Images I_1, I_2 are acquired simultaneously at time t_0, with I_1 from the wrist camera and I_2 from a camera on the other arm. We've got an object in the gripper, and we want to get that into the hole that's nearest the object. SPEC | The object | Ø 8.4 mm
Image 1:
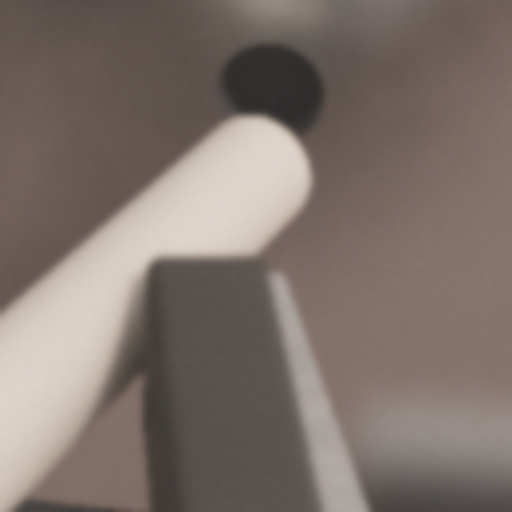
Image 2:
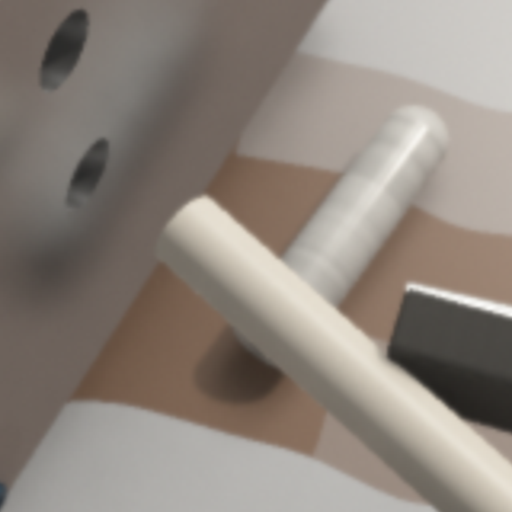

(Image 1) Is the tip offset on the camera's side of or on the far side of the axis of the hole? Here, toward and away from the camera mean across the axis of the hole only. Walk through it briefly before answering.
Image 1: tip at [256, 170], hole at [270, 93]
Image 2: tip at [183, 228], hole at [87, 174]
Let g be the gap along the axis, d the offset away from image 1's camera, and s the offset to the right in image 1
s ≈ 0.3 mm
In image 1 it looks 5.8 mm out along the axis: 0.38 g + 0.93 d = 5.8
In image 2 it looks 11.6 mm out along the axis: 0.95 g + 0.27 d + 0.19 s = 11.6
Solving: g = 11.7 mm, d = 1.4 mm
=> Far side
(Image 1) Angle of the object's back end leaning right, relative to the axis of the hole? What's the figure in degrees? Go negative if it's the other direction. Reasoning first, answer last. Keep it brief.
Tip at [256, 170]
30 mm back along its center line: [76, 341]
If it were straight, that would be at [207, 371]
The difference has a component of 135.7 px left
At about 16.47 px/mm, that's 135.7 / 16.47 = 8.2 mm
Its back end leans asin(8.2 / 30) = 16° that way, so its tip points right
=> -16
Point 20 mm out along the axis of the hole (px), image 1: [244, 197]
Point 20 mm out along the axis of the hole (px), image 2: [250, 255]
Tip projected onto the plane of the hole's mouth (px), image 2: [89, 181]
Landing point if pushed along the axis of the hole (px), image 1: [270, 111]
